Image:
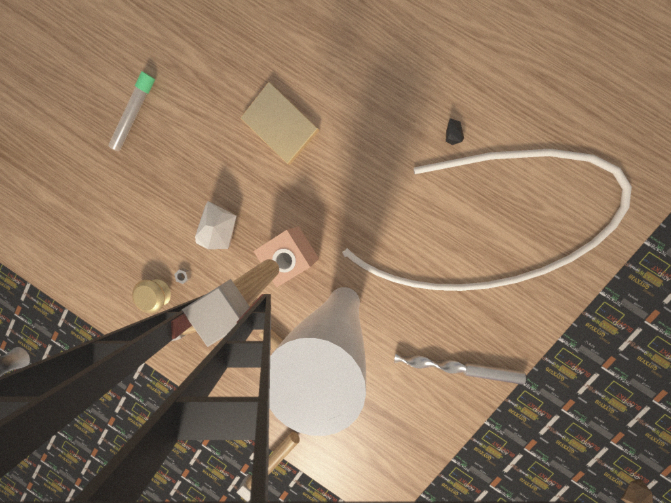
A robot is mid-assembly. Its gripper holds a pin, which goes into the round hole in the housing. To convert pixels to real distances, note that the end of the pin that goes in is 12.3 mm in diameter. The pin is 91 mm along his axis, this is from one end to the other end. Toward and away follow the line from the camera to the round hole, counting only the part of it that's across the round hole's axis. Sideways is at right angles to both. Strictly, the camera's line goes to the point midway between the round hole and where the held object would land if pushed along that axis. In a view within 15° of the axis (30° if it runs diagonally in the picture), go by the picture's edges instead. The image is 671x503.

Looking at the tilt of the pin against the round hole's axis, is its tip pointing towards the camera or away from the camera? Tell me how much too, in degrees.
8° away

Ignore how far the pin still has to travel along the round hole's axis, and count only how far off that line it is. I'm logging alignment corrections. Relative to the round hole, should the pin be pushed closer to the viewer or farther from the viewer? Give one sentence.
It should be pushed farther from the viewer.

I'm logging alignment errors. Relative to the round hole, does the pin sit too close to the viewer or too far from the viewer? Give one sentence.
It sits too close to the viewer.
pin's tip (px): (269, 269)
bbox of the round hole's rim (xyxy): [275, 252, 291, 268]
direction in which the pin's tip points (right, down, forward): [0.00, -0.12, 0.99]
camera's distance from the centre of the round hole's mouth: 26.7 cm
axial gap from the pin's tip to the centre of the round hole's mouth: 66 mm
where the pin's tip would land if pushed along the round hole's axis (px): (297, 252)
